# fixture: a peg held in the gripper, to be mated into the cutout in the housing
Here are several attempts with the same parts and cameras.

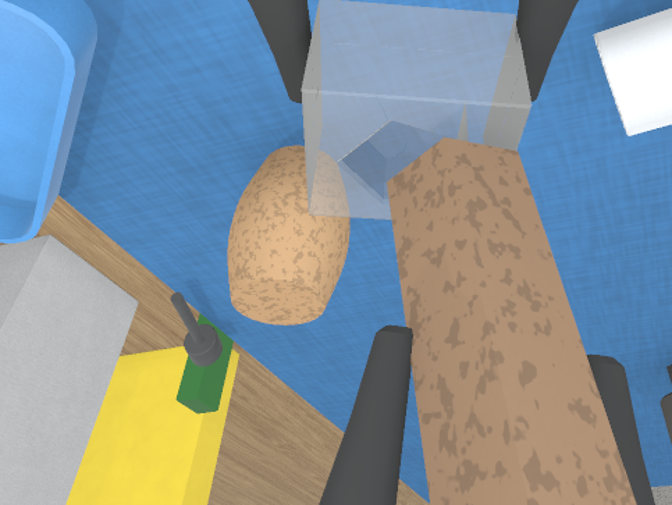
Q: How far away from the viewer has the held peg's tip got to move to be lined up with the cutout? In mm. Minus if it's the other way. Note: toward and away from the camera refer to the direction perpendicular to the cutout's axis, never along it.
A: +3.4
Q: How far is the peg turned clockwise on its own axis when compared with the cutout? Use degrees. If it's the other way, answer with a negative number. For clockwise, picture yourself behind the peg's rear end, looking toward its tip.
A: +1
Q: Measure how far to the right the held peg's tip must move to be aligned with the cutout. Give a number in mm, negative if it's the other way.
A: -8.0
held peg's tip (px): (455, 178)
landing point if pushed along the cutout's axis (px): (453, 154)

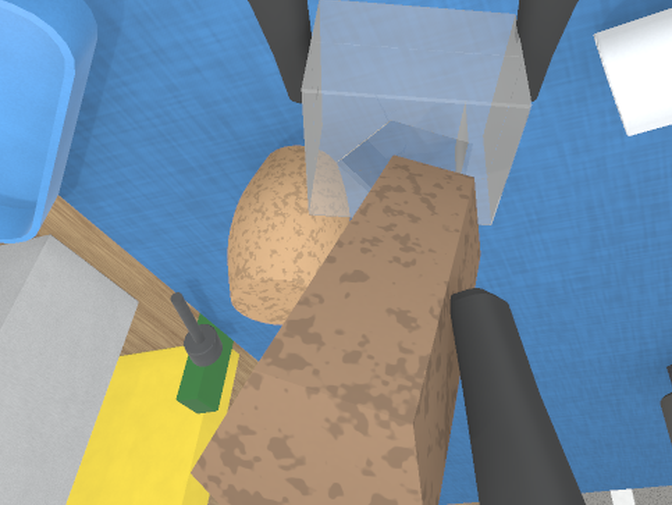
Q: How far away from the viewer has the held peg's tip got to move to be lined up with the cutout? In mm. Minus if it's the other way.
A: 0.0
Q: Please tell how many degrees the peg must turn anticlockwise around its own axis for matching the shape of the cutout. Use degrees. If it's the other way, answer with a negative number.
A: -14
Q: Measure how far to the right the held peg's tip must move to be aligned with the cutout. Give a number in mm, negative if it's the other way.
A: -2.3
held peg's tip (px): (421, 216)
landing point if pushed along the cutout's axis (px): (421, 167)

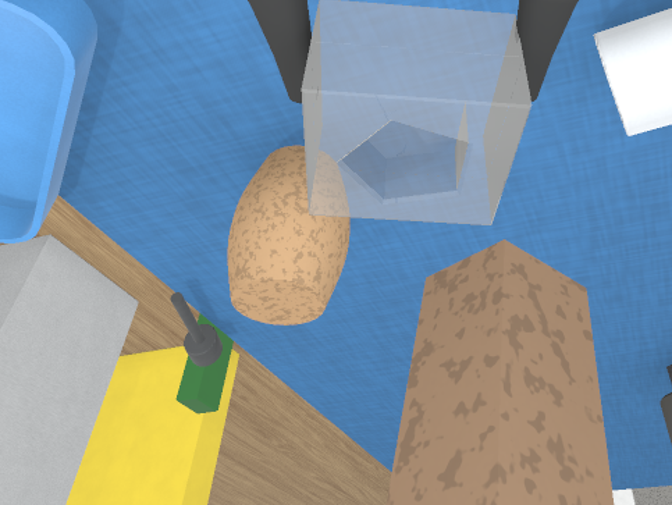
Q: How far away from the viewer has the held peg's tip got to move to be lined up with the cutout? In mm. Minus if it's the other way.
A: +3.1
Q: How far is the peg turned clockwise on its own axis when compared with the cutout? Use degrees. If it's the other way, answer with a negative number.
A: +7
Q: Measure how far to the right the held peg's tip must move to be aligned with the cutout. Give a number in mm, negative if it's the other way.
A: -14.3
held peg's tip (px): (504, 300)
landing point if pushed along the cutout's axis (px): (489, 153)

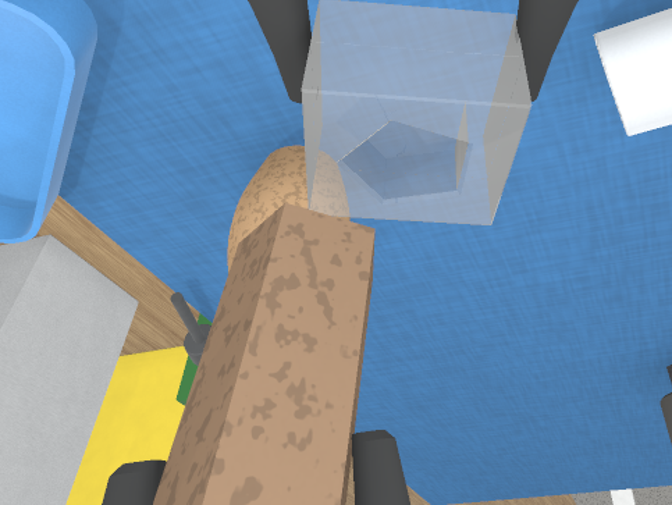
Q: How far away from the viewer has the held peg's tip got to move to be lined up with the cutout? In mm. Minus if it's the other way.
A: +1.0
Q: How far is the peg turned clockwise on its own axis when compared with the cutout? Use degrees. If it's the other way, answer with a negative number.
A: -1
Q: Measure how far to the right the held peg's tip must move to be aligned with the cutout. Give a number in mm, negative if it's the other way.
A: +14.6
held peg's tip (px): (313, 249)
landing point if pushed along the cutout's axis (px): (326, 158)

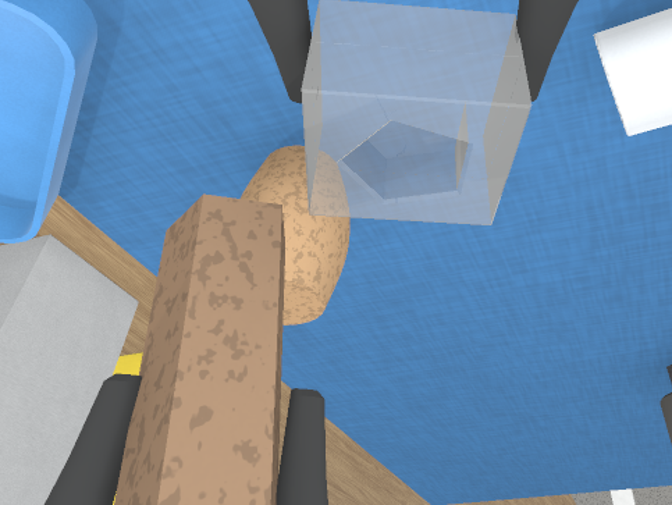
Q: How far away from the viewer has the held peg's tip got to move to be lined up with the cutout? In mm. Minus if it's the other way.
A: -17.1
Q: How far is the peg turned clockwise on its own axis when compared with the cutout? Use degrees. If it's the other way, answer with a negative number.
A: +1
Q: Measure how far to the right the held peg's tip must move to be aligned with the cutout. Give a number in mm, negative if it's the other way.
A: +29.9
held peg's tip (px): (232, 227)
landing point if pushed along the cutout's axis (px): (238, 201)
